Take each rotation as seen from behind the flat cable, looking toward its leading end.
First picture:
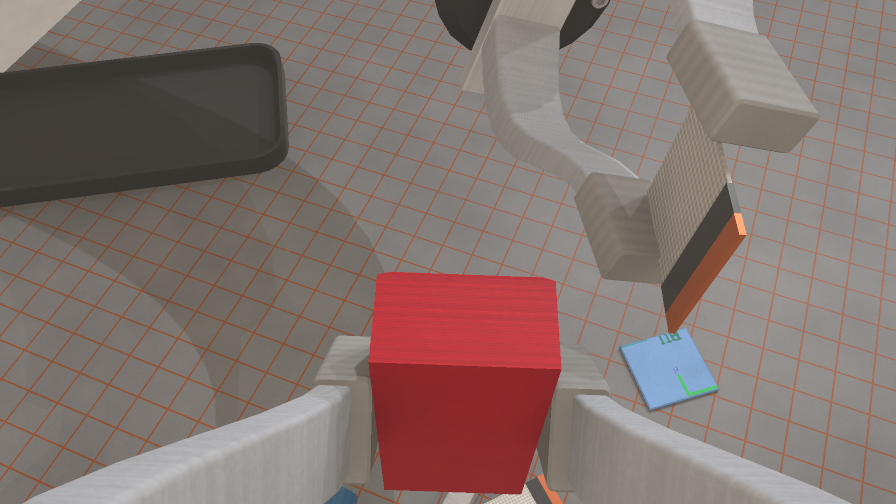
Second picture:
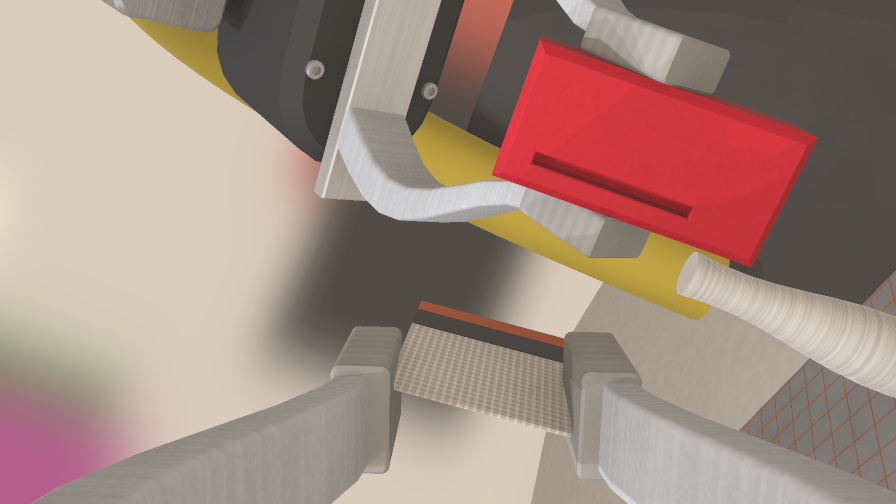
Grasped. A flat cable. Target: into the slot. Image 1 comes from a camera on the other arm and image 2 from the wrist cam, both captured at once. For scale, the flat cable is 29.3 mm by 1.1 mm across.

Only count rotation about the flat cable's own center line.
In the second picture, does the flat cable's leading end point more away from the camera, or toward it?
Away
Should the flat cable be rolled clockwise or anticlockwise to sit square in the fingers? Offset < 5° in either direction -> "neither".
Anticlockwise
